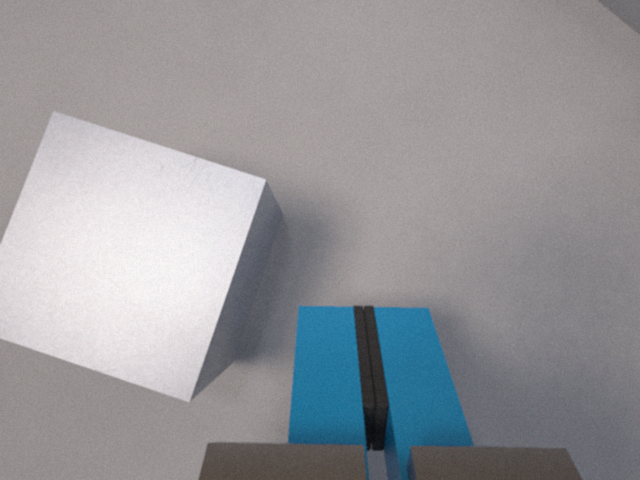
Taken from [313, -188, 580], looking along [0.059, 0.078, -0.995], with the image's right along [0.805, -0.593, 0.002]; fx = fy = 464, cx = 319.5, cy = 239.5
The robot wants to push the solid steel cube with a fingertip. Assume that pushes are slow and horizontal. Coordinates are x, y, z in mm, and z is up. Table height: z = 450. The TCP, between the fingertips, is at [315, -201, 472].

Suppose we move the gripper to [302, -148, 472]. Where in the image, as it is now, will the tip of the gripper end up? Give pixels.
[184, 178]

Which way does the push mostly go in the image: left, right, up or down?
left

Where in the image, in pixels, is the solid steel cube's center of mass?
[159, 258]

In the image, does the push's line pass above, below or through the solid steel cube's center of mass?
Above it

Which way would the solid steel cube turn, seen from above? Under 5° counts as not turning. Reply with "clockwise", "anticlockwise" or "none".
anticlockwise
